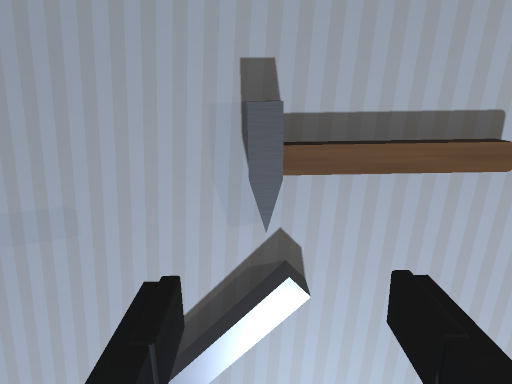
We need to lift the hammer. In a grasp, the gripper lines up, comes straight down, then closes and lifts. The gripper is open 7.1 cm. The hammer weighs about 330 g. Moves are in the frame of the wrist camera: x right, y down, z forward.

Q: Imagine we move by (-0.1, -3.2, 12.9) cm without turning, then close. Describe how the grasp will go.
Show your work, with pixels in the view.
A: Open fingertips: (219, 200) and (317, 198)
Their height above the table: 1.2 cm
Way in: clear.
The fingers overlap it by 1.1 cm from their tips.
Width at the pads: 1.7 cm
Once gripped, the pads press on it about 15° from head-on.
Weight: about 330 g
Center of mass: (278, 155), 3.3 cm horizontally from the middle of where it's gripped
The pads can hold that.
Answer: It's held firmly, and lifts cleanly.

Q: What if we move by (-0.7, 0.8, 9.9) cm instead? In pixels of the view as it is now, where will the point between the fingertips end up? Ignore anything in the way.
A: (261, 262)

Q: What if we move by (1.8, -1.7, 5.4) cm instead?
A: (312, 231)
